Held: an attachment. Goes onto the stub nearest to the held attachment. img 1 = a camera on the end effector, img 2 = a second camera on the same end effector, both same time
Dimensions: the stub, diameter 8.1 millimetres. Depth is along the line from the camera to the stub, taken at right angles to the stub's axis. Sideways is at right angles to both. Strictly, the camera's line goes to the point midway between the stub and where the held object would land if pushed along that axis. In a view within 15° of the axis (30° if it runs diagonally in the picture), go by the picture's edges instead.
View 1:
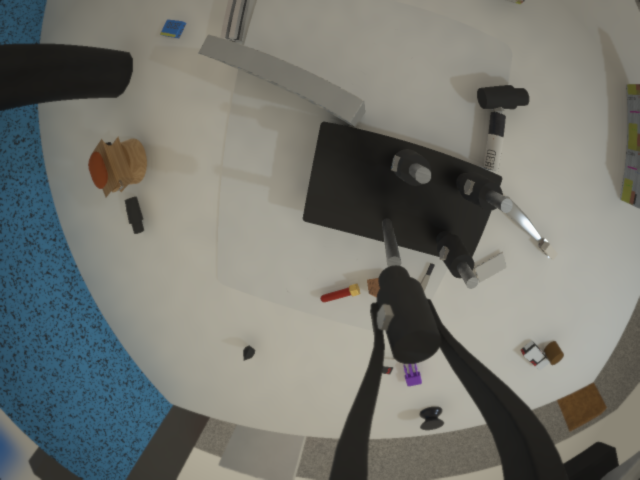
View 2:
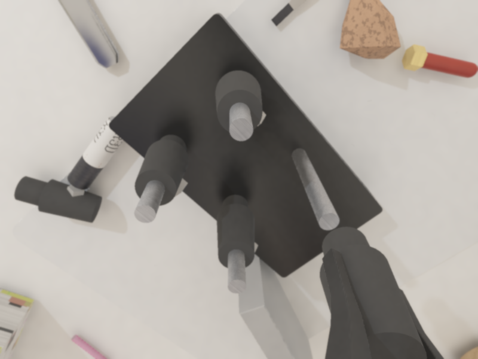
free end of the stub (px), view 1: [394, 263]
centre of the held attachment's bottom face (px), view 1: [393, 278]
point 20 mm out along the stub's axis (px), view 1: [397, 282]
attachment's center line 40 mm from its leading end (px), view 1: [413, 335]
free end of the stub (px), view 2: [329, 221]
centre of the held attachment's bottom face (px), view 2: [344, 245]
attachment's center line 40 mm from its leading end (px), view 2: [377, 337]
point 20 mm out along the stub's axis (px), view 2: [344, 254]
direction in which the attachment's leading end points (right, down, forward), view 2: [0.06, -0.39, 0.92]
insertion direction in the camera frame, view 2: [-0.04, -0.46, 0.89]
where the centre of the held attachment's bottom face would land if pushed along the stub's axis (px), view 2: [333, 221]
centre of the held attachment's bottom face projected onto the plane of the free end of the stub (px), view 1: [391, 264]
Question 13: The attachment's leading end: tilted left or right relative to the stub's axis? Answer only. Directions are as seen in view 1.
left
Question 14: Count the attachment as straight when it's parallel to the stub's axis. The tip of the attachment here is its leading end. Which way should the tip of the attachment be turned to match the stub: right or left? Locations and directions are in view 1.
Right
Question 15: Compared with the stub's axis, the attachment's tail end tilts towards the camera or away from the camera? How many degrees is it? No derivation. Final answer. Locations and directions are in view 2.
towards, 6°
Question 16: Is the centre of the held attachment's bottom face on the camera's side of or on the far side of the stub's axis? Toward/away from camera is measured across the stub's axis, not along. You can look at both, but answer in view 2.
far side
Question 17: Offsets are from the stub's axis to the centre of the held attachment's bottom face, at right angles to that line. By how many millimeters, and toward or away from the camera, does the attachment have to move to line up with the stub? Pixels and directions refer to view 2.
0.8 mm toward the camera.
